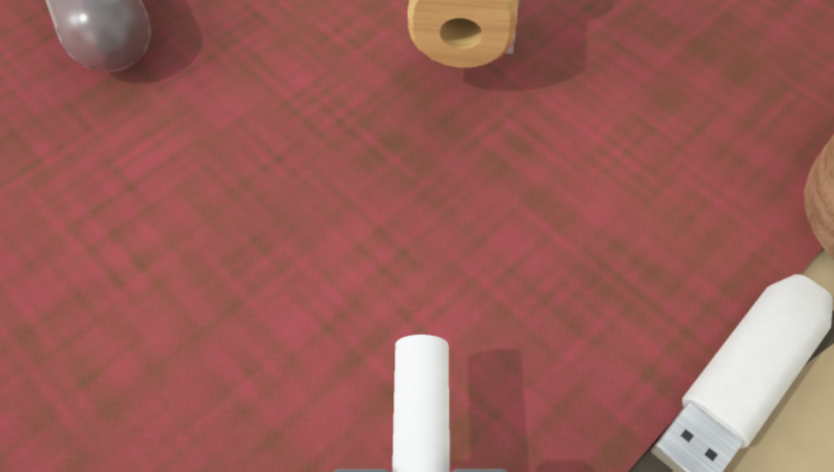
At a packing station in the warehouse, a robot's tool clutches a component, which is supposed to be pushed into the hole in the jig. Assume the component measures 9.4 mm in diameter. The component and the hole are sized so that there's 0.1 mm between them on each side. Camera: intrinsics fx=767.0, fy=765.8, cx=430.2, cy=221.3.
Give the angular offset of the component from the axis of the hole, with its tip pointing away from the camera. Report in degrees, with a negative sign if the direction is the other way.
1
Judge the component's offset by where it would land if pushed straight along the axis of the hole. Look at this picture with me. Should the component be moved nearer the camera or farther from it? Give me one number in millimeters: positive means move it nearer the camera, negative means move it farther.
+2.0 mm
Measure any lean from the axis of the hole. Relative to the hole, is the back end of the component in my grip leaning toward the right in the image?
Yes
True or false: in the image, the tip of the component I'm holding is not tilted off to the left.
False
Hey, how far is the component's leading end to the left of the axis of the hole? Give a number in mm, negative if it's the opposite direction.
0.3
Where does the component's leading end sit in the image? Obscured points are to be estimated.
(421, 345)
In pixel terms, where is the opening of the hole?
(461, 33)
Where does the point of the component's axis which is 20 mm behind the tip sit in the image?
(421, 458)
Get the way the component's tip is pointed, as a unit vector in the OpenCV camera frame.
[0.00, -0.86, 0.51]
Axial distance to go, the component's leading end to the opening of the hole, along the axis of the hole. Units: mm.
74.1 mm
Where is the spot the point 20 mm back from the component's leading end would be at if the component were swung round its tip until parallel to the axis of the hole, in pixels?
(408, 457)
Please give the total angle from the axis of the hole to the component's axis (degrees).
6°
